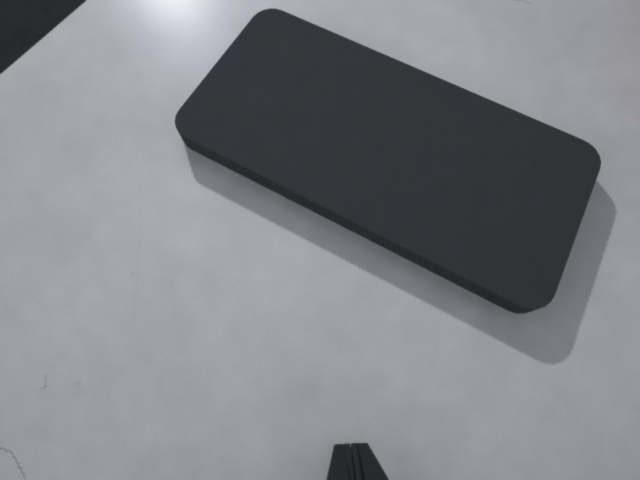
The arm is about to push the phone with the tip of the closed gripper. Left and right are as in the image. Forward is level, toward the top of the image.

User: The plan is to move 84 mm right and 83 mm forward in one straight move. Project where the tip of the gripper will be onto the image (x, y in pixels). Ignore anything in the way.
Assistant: (572, 200)

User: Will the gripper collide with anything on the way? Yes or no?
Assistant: Yes
